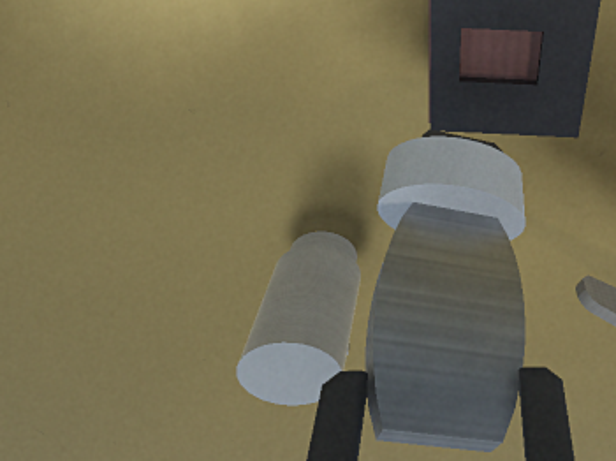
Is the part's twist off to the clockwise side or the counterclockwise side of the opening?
clockwise

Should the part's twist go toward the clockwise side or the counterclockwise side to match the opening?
counterclockwise

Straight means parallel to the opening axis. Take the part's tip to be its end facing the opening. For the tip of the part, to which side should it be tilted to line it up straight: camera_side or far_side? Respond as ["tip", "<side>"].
["tip", "far_side"]

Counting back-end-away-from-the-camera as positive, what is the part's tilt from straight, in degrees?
12 degrees

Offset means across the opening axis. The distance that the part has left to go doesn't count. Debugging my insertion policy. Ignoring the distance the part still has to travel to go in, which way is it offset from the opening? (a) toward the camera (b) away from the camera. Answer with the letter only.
b

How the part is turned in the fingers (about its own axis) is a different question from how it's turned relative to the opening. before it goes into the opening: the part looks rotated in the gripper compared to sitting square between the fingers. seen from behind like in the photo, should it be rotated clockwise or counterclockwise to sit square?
counterclockwise

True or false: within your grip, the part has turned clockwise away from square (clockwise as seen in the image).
True

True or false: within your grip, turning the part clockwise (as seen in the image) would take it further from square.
True

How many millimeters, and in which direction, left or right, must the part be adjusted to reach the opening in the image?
11.8 mm, right

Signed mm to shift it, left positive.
-11.8 mm
